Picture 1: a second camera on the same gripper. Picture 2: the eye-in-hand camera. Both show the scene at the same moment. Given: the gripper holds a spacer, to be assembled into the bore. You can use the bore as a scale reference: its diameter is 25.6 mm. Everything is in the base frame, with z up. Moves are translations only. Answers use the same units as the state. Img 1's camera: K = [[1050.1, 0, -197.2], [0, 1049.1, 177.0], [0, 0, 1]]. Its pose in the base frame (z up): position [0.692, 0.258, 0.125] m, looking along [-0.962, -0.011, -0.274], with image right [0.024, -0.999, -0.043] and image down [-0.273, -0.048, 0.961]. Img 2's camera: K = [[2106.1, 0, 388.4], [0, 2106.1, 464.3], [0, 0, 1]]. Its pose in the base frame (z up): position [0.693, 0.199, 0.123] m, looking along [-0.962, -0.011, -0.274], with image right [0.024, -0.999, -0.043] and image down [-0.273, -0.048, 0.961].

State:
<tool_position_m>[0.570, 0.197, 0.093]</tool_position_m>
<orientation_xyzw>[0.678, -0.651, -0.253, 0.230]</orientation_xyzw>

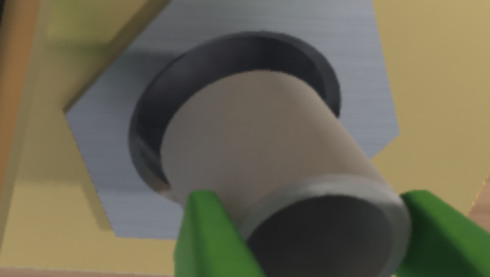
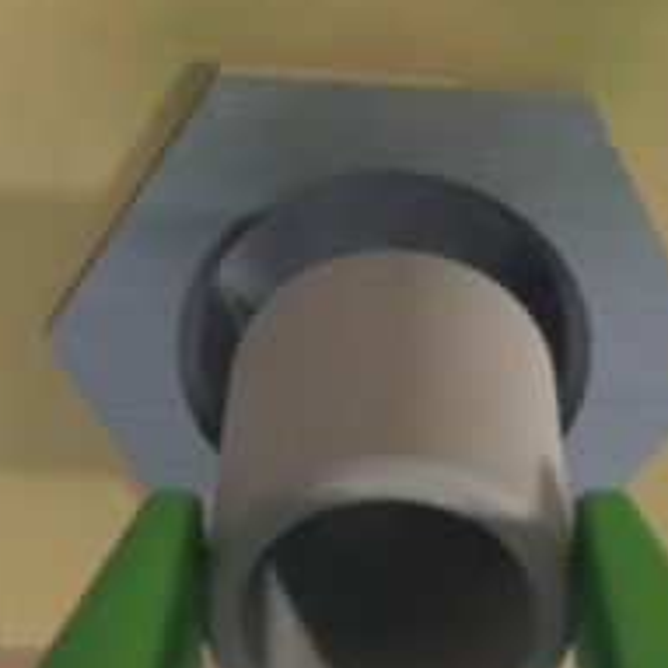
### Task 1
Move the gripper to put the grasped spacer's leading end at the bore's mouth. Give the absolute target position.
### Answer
[0.569, 0.198, 0.090]
